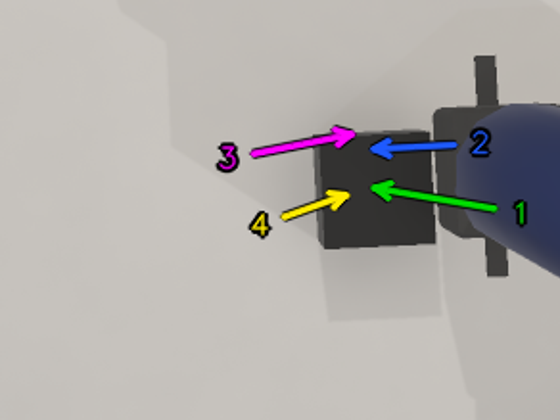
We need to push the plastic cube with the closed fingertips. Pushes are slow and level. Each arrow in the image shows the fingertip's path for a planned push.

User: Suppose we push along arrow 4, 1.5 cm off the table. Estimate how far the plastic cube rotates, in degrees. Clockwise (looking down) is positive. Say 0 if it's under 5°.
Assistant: 0
